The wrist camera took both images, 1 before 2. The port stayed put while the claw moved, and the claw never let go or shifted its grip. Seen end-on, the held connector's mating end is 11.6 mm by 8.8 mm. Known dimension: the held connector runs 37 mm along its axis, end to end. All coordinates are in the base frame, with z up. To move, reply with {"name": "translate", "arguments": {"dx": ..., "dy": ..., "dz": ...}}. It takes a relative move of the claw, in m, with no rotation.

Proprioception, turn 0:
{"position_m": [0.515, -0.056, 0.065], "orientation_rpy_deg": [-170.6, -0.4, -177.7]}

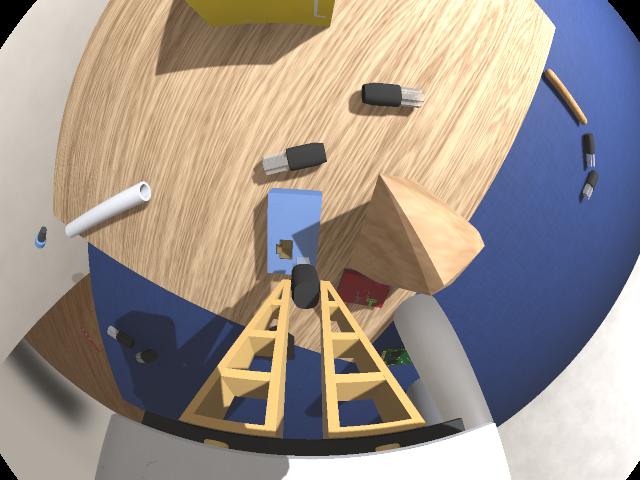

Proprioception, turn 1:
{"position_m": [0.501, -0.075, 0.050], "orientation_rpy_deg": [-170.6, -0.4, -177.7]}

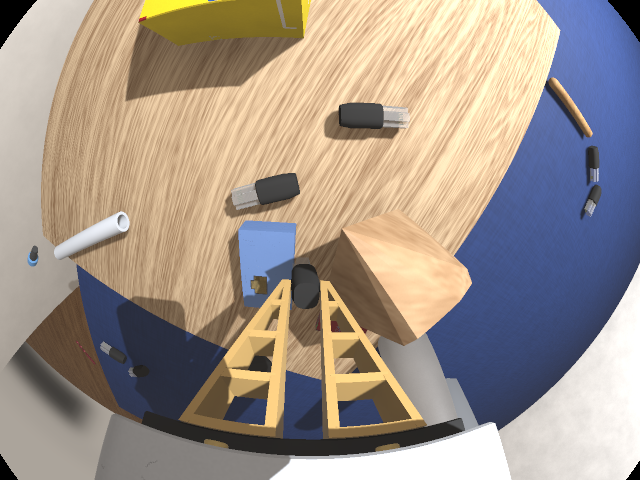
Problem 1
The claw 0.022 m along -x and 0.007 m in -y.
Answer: {"name": "translate", "arguments": {"dx": -0.022, "dy": -0.007, "dz": 0.000}}
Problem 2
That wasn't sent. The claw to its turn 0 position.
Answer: {"name": "translate", "arguments": {"dx": 0.014, "dy": 0.019, "dz": 0.015}}
